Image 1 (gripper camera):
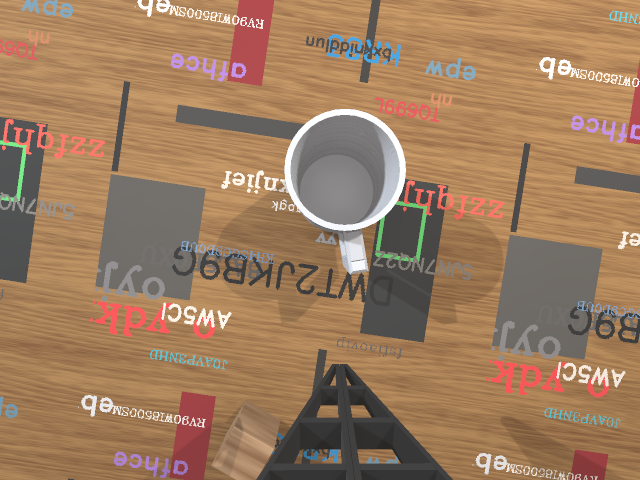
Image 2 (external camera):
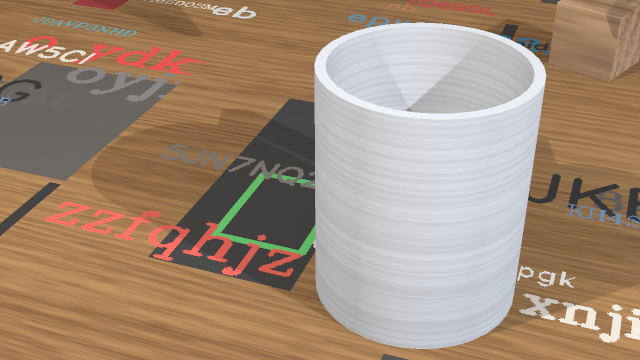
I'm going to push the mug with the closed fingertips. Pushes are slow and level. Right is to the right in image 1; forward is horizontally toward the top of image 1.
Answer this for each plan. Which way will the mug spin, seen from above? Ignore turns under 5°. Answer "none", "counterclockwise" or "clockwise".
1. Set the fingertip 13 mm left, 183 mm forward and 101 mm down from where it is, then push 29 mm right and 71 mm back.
clockwise
